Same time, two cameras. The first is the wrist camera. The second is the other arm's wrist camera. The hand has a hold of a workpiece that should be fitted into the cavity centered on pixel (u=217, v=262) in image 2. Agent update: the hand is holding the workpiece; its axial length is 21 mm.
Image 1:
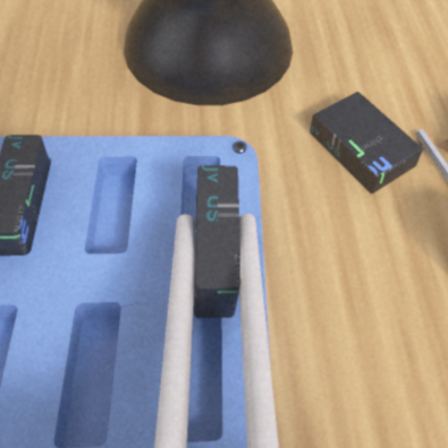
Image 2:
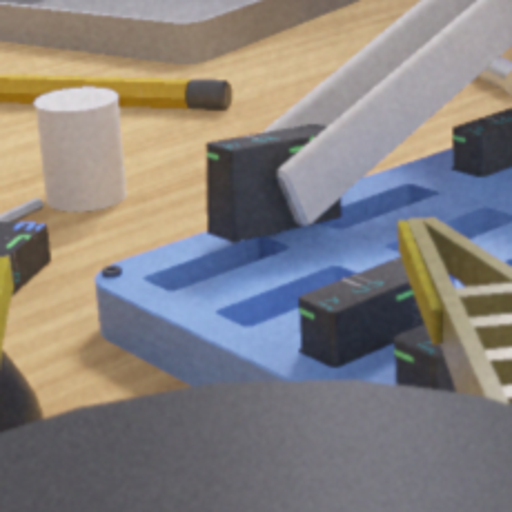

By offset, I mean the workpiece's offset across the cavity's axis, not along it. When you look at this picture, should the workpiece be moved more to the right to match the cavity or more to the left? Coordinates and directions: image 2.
left
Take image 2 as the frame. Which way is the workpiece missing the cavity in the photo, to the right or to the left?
It's missing it to the right.
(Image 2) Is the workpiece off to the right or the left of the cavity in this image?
The right
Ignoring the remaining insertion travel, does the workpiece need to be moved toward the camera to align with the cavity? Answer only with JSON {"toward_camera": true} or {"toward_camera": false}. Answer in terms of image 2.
{"toward_camera": true}
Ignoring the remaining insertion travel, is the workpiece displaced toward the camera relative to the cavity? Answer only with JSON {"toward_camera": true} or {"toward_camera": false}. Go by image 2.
{"toward_camera": false}
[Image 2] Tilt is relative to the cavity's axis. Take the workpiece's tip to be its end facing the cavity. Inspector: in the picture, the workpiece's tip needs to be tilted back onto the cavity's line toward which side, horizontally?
Right
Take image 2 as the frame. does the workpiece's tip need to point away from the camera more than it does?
yes
